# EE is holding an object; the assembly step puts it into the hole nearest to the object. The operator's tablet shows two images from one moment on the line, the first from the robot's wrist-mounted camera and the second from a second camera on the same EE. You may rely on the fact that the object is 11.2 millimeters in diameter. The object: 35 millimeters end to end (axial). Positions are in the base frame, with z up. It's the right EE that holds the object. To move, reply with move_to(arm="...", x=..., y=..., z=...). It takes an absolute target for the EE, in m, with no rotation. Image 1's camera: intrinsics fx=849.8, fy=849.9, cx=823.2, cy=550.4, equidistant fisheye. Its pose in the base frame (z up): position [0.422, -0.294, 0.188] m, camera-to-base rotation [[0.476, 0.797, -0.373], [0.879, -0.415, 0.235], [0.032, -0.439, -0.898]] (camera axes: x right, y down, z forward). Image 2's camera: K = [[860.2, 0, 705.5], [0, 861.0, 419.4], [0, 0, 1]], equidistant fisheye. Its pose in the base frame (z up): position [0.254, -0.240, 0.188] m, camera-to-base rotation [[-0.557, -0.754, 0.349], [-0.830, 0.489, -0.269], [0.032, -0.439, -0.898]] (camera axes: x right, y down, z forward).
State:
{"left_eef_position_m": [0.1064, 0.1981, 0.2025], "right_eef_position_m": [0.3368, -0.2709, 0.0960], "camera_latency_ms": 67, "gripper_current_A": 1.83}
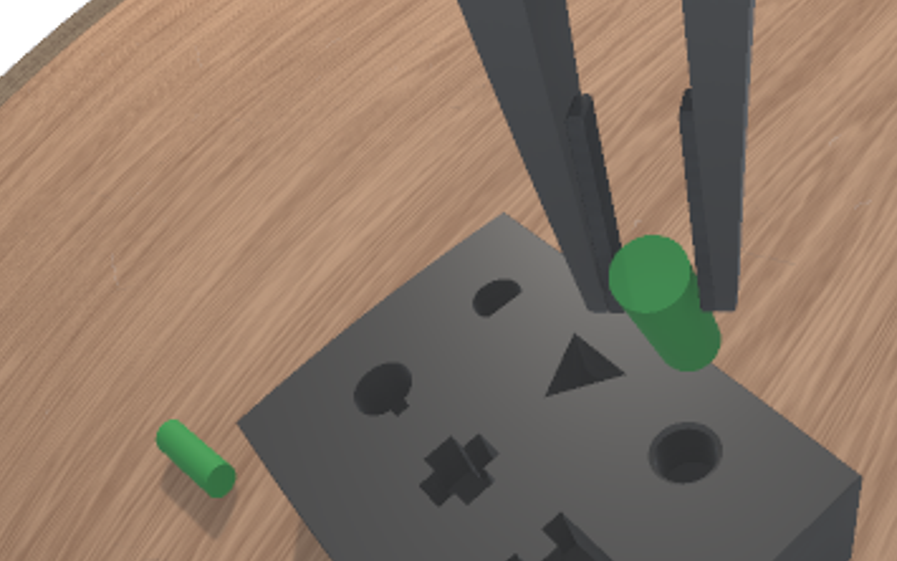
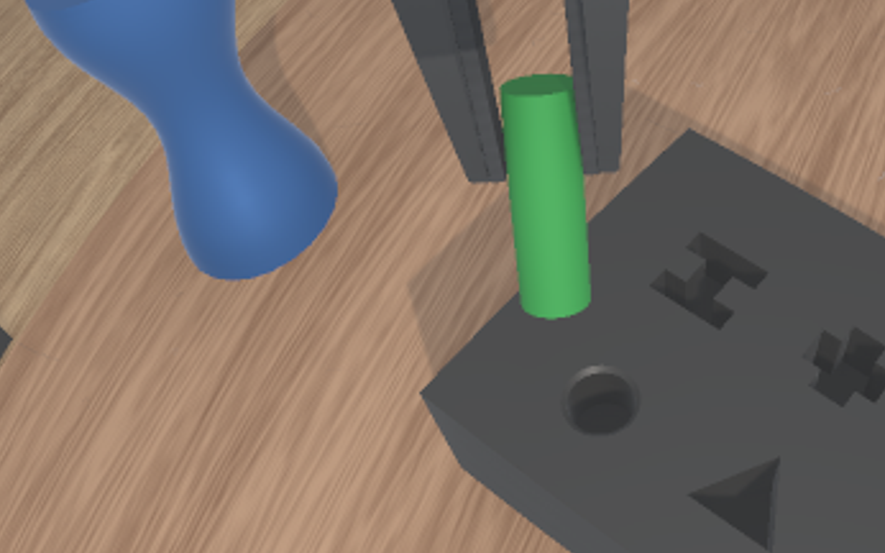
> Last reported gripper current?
1.83 A

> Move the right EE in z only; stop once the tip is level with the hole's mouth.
move_to(arm="right", x=0.3368, y=-0.2709, z=0.0600)
